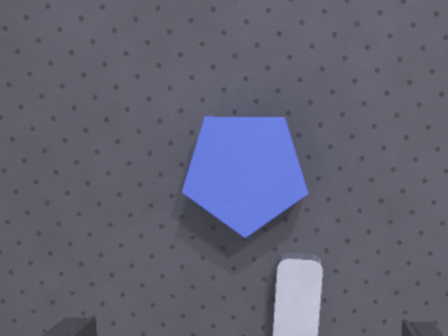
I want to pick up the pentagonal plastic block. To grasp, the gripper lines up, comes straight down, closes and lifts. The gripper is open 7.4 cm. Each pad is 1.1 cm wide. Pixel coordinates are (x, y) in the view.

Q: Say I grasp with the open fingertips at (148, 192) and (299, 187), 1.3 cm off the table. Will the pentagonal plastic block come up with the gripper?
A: No.
